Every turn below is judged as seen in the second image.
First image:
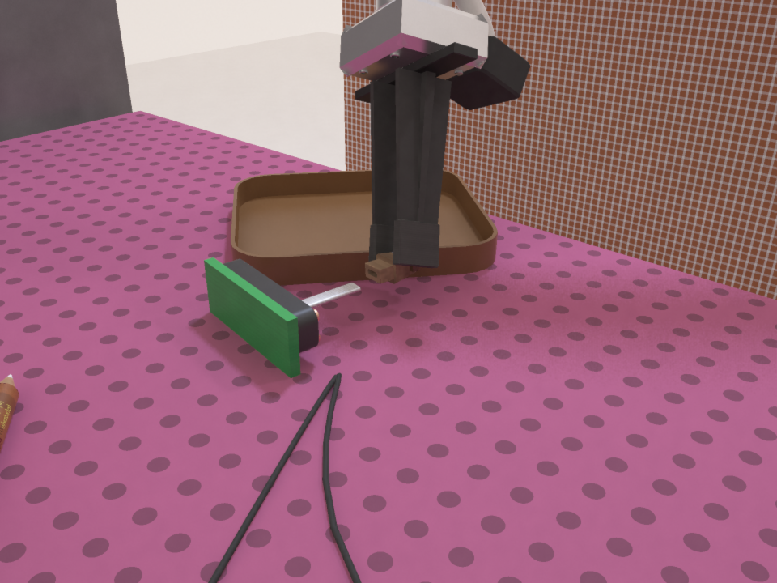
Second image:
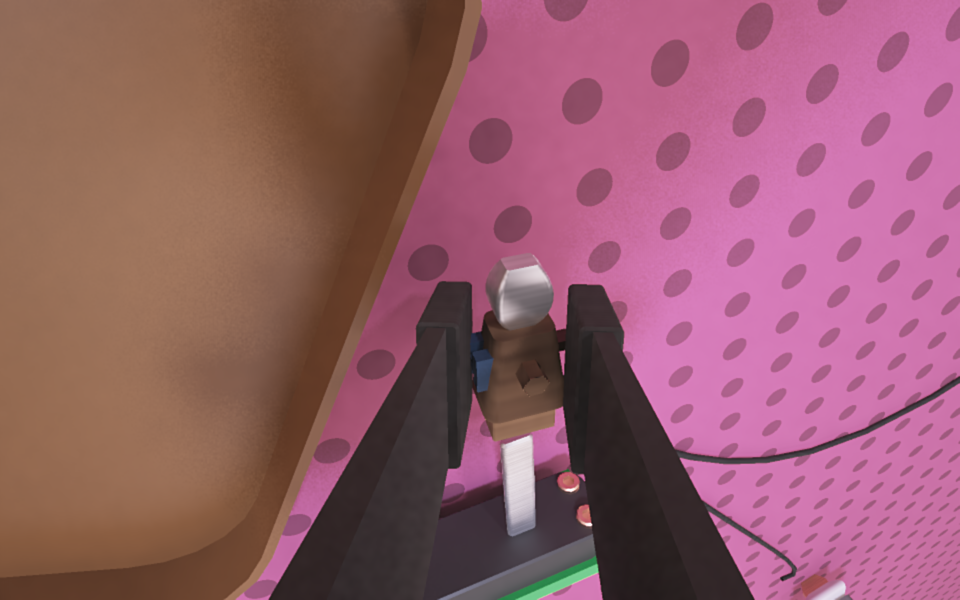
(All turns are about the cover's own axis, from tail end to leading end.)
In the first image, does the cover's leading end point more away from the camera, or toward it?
toward
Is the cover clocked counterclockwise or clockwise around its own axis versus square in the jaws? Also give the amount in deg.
counterclockwise, 20°
